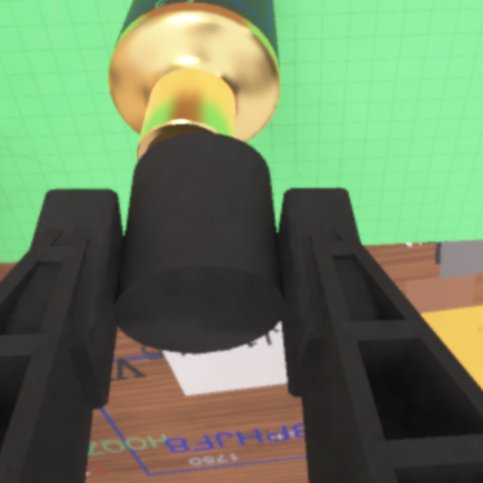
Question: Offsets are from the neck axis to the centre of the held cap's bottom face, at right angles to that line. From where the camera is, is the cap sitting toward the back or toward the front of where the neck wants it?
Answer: front
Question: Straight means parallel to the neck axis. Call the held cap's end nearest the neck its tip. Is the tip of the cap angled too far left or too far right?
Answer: Too far left
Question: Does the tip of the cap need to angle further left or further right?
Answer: Further right
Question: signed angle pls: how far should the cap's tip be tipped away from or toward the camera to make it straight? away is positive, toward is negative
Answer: +5°
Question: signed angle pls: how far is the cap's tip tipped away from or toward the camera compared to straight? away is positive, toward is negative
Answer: -5°
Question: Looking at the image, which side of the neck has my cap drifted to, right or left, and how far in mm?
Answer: Right, 3 mm
